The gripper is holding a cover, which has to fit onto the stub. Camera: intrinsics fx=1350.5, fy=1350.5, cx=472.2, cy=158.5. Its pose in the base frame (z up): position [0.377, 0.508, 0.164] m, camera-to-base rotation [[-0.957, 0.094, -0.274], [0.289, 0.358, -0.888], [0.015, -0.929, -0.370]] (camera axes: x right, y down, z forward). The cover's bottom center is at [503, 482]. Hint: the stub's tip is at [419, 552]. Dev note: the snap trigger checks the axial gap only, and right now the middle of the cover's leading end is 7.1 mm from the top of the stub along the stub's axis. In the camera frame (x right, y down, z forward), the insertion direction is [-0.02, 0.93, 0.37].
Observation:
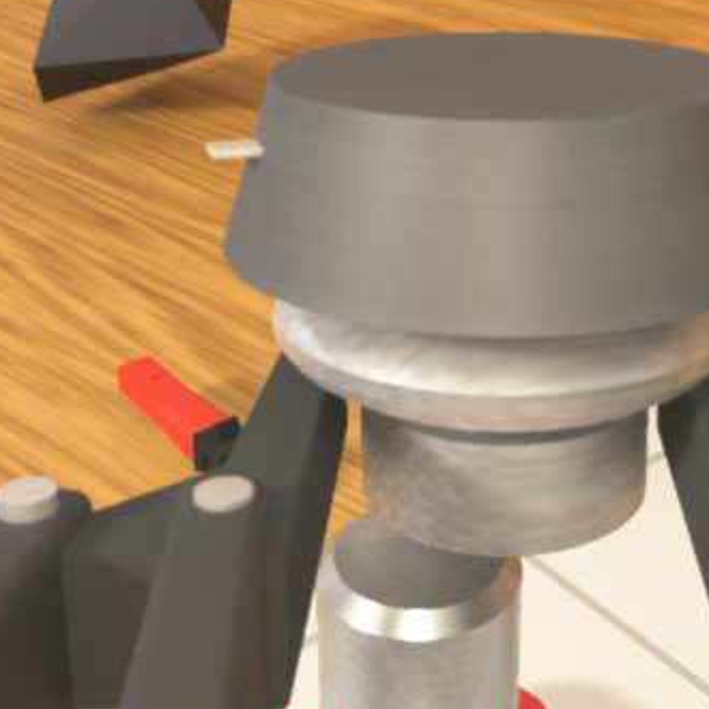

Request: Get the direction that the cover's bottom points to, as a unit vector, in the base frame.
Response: [0.02, 0.12, -0.99]
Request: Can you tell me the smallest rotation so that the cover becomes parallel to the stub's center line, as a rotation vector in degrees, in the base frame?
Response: [-7, 1, 0]
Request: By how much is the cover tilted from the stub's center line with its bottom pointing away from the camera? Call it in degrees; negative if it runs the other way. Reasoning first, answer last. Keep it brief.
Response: If it were straight, the cover would be seen about 55° from end-on
It's seen about 62° from end-on
Its top leans 62 - 55 = 7° away from the camera, so its bottom points towards the camera
Final answer: -7
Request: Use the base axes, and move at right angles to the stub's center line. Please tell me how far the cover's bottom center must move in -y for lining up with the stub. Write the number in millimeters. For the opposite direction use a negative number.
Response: 0.0
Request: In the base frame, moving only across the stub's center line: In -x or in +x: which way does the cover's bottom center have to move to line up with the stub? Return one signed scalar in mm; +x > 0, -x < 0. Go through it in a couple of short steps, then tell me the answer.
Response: Move right ≈ -8.9 mm, along [-0.96, 0.29, 0.00]
Move away from the camera ≈ -2.7 mm, along [-0.29, -0.96, 0.00]
x: -8.9 × -0.96 + -2.7 × -0.29 = 9.3 mm
Final answer: +9.3
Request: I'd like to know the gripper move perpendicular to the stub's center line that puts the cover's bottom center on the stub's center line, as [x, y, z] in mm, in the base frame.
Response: [9.3, 0.0, 0.0]
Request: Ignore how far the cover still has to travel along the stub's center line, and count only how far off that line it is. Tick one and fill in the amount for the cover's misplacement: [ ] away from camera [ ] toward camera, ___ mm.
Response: Away from camera, 2.7 mm
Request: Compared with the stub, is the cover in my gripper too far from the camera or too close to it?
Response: It's too far from the camera.
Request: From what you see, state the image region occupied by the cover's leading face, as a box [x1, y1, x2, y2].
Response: [363, 421, 645, 558]
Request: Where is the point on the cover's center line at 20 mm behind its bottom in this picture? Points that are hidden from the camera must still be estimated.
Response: [504, 306]
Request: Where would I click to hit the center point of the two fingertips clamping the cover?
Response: [502, 372]
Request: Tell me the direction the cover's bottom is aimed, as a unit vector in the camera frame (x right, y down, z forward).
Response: [0.00, 0.97, 0.25]
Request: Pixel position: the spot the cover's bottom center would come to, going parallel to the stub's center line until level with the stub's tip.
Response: [502, 537]
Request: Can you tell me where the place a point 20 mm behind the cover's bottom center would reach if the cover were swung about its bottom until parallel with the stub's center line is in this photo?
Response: [508, 317]
